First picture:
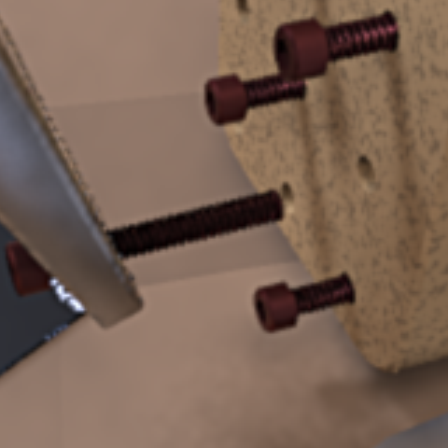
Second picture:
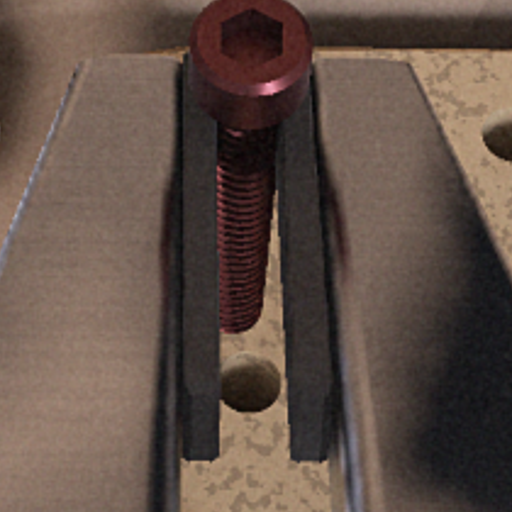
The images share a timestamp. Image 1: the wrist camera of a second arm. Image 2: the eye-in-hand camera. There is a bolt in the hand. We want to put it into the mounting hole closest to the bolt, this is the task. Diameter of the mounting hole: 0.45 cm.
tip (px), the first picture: [278, 204]
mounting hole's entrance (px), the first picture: [366, 173]
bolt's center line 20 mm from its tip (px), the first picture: [114, 245]
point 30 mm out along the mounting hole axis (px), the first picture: [127, 231]
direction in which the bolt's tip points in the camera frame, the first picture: [0.95, -0.25, 0.20]
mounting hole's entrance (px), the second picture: [248, 382]
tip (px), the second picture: [231, 307]
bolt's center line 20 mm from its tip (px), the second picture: [243, 154]
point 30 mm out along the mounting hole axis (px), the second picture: [268, 174]
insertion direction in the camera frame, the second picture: [0.00, 0.52, 0.85]
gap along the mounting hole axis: 1.2 cm
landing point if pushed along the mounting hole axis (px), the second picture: [226, 380]
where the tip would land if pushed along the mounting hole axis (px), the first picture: [371, 181]
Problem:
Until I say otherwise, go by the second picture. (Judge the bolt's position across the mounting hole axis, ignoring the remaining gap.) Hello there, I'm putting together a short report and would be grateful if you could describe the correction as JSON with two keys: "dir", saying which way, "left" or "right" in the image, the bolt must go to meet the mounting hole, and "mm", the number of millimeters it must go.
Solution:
{"dir": "right", "mm": 1}
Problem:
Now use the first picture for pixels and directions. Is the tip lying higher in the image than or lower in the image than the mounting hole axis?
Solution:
lower
